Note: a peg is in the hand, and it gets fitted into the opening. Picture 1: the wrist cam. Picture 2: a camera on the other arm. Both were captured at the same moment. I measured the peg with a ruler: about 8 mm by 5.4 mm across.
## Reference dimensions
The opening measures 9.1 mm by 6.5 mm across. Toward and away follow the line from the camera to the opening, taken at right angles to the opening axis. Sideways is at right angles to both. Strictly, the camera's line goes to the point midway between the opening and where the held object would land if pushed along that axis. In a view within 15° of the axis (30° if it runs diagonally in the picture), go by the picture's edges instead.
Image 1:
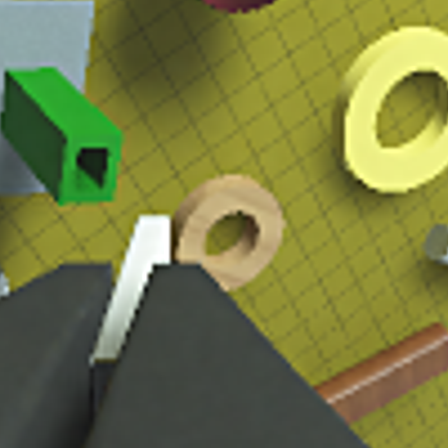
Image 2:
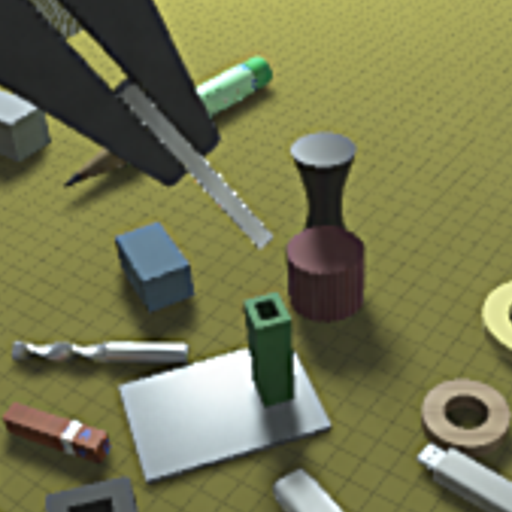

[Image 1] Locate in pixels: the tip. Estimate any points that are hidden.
[153, 239]

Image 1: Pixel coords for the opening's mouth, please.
[91, 169]

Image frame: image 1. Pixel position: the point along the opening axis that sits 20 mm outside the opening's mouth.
[134, 218]

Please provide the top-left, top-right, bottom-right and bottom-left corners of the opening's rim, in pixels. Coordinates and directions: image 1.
[77, 148], [110, 146], [103, 190], [72, 192]

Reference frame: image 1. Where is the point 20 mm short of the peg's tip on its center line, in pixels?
[143, 277]

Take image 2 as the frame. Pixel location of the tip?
[262, 239]

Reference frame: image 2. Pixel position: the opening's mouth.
[267, 309]

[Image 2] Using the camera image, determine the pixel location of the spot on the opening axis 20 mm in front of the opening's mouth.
[263, 259]

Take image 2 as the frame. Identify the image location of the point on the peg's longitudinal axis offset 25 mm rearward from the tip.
[209, 180]

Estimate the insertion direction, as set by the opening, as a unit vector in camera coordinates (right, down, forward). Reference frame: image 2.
[0.00, 0.67, 0.75]

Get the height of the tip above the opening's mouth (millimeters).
27.5

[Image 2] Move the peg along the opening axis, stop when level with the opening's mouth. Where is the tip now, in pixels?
[268, 310]

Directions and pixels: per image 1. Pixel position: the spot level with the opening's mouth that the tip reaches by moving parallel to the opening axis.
[91, 171]

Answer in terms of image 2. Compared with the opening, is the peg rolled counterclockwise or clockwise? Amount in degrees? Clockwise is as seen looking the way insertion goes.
Can't tell exactly from this view: probably between 5° clockwise and 23° counterclockwise. A closer look or another angle would help.

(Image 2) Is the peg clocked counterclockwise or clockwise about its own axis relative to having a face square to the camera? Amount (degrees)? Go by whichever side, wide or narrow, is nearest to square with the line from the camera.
Unclear from this view: probably between 16° clockwise and 26° counterclockwise. I'd look again from closer, or from another side.

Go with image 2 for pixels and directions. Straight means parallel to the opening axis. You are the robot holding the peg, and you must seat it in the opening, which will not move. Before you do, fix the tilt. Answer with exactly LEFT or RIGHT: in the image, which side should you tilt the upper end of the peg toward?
RIGHT

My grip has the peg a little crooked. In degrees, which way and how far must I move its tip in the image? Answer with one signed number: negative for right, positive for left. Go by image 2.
32°
